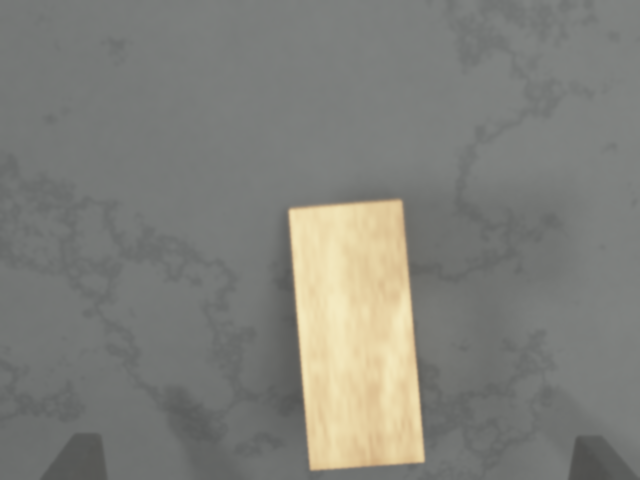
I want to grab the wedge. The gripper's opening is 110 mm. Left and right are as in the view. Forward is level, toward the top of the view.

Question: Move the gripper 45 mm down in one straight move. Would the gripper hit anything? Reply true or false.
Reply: true

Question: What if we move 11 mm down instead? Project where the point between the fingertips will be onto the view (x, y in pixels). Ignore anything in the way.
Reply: [336, 426]

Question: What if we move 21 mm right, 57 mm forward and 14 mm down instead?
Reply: [428, 213]

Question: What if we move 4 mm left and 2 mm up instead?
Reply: [322, 467]
